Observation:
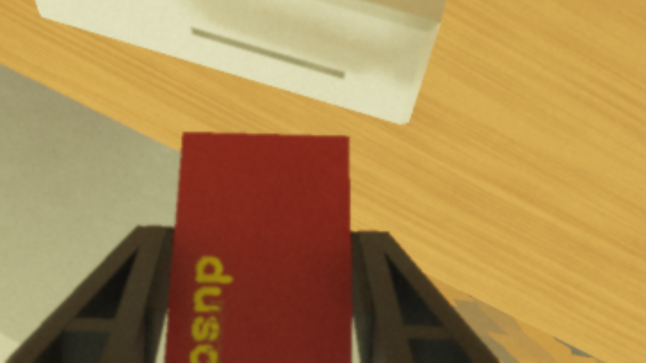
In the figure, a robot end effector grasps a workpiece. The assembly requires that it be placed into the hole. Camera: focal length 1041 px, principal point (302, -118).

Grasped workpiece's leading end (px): (266, 135)
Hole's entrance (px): (267, 53)
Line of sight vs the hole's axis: 65 degrees
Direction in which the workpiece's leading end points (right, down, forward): [0.01, -0.82, 0.57]
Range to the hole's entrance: 16.0 cm
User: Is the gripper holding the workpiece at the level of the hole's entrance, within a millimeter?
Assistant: No
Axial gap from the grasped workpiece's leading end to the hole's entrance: 12 mm
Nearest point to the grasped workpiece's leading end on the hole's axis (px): (240, 127)
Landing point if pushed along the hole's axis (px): (291, 60)
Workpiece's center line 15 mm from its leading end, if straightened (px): (232, 235)
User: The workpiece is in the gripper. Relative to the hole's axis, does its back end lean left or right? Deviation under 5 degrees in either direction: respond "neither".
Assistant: Right
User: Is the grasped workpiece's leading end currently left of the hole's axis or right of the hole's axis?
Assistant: Right
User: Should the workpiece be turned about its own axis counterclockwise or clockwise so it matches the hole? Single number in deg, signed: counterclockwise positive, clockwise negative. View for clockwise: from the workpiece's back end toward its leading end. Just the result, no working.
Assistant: 0
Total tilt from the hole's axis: 16 degrees
